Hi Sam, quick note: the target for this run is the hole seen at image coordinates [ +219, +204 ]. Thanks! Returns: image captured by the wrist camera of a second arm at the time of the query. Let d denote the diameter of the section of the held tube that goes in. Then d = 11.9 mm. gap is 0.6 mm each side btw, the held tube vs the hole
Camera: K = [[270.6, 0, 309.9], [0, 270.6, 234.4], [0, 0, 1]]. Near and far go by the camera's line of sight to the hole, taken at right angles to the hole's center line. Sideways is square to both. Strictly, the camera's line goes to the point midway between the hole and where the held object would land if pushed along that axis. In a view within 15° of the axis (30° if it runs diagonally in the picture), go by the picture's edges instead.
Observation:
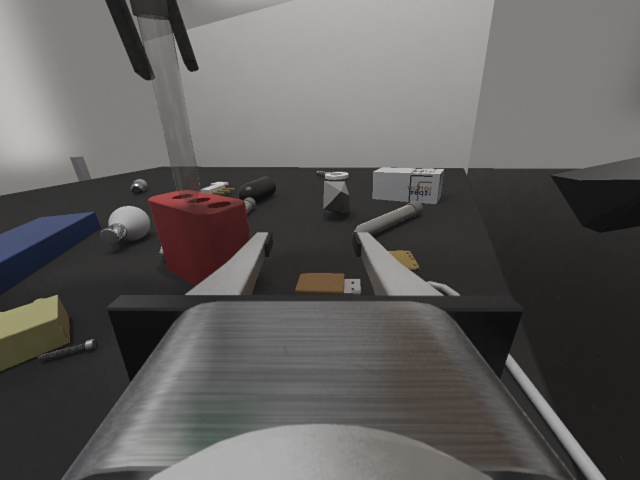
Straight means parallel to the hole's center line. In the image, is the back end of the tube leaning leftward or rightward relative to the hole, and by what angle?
Rightward, 1.9°

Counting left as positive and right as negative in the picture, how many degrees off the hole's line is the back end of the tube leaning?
-1.9°

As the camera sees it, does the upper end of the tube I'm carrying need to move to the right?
No

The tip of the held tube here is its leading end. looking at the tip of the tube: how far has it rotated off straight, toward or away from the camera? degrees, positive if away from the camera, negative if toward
+10.4°

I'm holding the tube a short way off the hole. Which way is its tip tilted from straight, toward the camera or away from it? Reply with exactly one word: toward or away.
away

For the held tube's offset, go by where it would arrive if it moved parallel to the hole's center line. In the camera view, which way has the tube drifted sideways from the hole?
To the left
